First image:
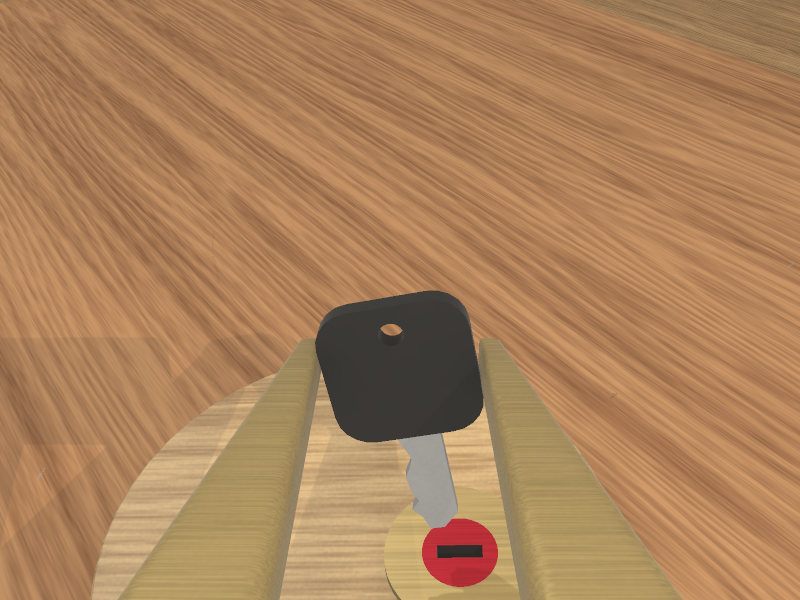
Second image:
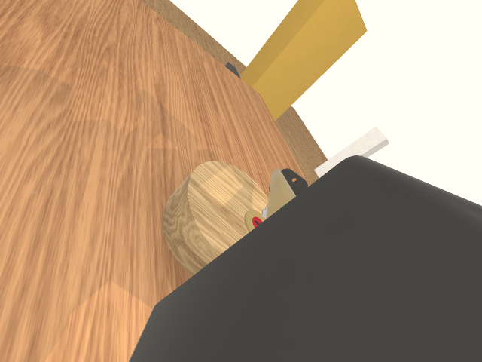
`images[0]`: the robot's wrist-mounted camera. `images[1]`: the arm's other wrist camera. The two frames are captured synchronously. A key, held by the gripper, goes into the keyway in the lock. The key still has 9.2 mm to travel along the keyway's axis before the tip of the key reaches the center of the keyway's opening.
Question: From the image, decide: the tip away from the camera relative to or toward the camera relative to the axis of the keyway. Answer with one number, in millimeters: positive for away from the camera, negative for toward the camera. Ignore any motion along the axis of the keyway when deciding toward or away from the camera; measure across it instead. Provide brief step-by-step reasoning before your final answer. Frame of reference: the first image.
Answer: The first image: tip at [438, 522], keyway at [459, 551]
The second image: tip at [262, 216], keyway at [258, 224]
Let g be the gap along the axis, d the offset away from the first image's camera, and s the offset to the right in the first image
s ≈ -3.7 mm
In the first image it looks 5.0 mm out along the axis: 0.51 g + 0.86 d + 0.02 s = 5.0
In the second image it looks 6.7 mm out along the axis: 0.82 g + 0.5 d + 0.28 s = 6.7
Solving: g = 9.1 mm, d = 0.5 mm
=> 0.5
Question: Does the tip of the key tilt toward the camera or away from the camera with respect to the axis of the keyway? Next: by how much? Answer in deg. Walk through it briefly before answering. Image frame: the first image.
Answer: If it were straight, the key would be seen about 33° from end-on
It's seen about 48° from end-on
Its back end leans 48 - 33 = 15° away from the camera, so its tip points toward the camera
=> Toward, 15°
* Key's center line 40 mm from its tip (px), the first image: [392, 332]
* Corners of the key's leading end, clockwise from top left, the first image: [431, 519], [444, 517], [444, 526], [431, 528]
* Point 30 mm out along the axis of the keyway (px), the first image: [456, 452]
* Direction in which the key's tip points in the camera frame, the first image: [0.20, 0.88, 0.43]
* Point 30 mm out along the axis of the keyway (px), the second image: [284, 207]
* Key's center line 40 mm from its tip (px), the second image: [293, 180]
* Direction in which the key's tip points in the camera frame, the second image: [-0.58, 0.75, 0.31]
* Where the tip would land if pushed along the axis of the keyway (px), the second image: [255, 221]
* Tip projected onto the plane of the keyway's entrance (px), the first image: [439, 550]
